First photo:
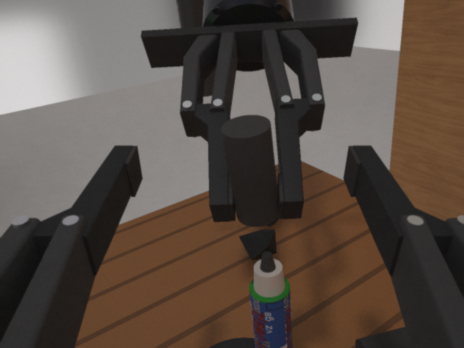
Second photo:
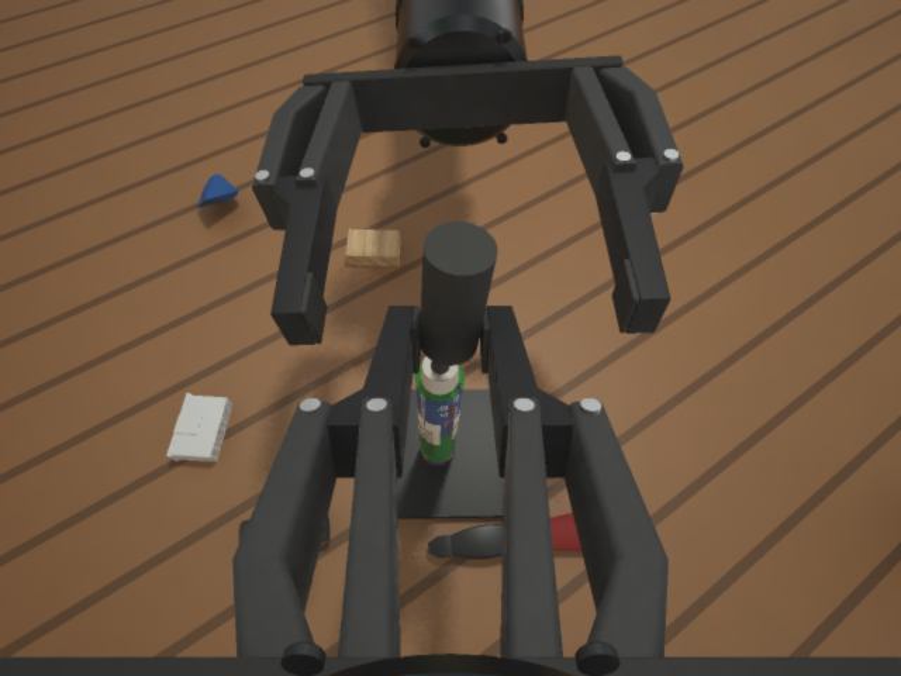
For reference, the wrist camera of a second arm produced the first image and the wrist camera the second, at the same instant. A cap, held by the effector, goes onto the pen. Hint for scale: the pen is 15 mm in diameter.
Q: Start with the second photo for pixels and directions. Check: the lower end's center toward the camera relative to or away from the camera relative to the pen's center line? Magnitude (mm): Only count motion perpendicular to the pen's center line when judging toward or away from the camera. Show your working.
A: The second photo: lower end at (448, 341), pen at (440, 356)
The first photo: lower end at (258, 212), pen at (266, 254)
Let g be the gap along the axis, d the offset away from the second photo's camera, and s the offset to the right in the second photo
s ≈ 2.6 mm
In the second photo it looks 5.2 mm out along the axis: 0.43 g + 0.9 d - 0.01 s = 5.2
In the first photo it looks 18.3 mm out along the axis: 0.78 g - 0.62 d + 0.02 s = 18.3
Solving: g = 20.3 mm, d = -3.9 mm
=> toward, 3.9 mm
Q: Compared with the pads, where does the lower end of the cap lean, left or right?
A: left
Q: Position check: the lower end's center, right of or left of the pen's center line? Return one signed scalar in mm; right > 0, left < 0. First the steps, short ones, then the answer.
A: Lower end at (448, 341), pen at (440, 356)
Gap along the axis ≈ 20.3 mm
Pushed straight on, it lands at (447, 366)
Its miss has a component of 7.2 px right
Scale that way ≈ 2.73 px/mm
Offset = 7.2 / 2.73 = 2.6 mm
=> 2.6
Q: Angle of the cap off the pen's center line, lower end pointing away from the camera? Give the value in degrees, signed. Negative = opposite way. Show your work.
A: Lower end at (448, 341)
30 mm back along its center line: (456, 281)
If it were straight, that would be at (451, 291)
The difference has a component of 11.0 px away from the camera
At about 3.01 px/mm, that's 11.0 / 3.01 = 3.7 mm
Its tail end leans asin(3.7 / 30) = 7° that way, so its lower end points toward the camera
=> -7
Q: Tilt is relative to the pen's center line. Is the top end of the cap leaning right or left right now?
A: Right
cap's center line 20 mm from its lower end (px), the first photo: (252, 175)
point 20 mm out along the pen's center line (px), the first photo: (264, 217)
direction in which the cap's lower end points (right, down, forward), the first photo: [0.13, 0.83, 0.54]
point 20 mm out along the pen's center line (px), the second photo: (441, 331)
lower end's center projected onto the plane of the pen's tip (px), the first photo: (261, 249)
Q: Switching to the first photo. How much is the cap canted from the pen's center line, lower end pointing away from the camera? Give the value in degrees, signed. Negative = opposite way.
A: 7
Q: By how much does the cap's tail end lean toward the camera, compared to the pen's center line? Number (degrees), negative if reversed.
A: 7
